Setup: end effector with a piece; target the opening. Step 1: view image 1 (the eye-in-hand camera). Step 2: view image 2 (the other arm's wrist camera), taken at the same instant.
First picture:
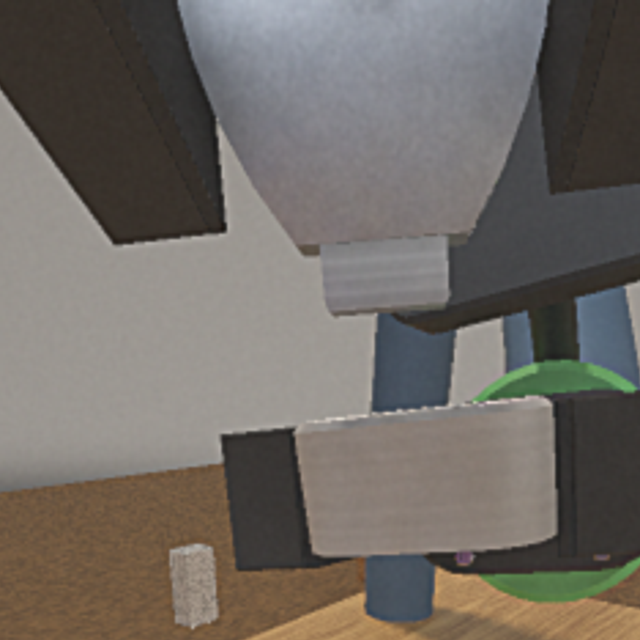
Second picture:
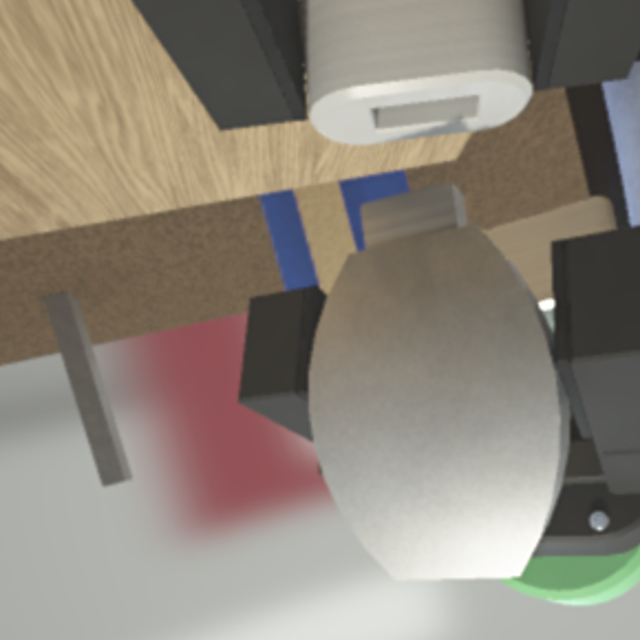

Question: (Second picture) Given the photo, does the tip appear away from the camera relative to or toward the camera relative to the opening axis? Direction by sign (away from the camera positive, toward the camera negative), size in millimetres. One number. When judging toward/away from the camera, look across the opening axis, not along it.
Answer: 0.2
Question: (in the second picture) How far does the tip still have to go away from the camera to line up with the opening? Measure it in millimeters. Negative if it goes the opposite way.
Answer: -0.2
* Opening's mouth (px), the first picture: [424, 409]
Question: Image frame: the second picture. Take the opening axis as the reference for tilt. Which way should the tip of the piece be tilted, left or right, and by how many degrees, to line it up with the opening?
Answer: Right, 2 degrees
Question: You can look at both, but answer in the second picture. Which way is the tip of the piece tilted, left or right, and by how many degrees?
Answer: Left, 2 degrees
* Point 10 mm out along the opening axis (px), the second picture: [432, 184]
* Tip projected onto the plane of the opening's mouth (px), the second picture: [403, 118]
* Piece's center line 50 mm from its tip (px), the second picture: [455, 527]
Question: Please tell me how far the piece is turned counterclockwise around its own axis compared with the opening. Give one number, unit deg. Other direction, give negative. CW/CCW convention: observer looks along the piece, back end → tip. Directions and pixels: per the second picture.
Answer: 17
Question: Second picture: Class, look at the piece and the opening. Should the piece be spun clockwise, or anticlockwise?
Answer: clockwise
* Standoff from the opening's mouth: 11.5 mm
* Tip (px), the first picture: [388, 310]
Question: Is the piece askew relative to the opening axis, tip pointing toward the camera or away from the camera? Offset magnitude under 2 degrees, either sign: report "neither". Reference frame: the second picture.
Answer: neither
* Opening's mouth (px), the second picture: [425, 114]
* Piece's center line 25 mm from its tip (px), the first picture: [369, 52]
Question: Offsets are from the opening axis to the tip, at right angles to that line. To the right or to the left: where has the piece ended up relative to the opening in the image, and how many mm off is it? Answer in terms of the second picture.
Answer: To the left, 3.3 mm
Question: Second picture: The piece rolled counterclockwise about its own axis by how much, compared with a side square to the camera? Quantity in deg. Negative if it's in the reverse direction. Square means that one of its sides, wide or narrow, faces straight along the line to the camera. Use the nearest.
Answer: 18
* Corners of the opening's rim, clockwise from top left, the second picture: [370, 109], [479, 95], [477, 119], [376, 132]
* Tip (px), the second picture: [411, 198]
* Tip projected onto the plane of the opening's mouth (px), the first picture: [399, 412]
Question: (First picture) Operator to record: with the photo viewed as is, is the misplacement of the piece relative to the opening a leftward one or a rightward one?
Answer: Leftward
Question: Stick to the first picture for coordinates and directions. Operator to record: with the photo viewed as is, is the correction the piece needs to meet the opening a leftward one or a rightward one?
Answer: Rightward
